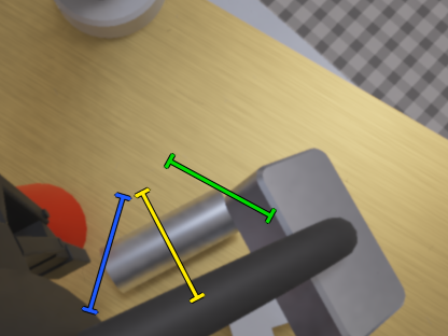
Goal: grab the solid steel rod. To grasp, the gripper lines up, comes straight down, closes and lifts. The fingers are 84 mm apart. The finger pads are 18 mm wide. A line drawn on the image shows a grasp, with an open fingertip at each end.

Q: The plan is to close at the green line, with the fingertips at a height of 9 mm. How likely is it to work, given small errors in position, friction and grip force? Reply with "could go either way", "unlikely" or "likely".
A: unlikely
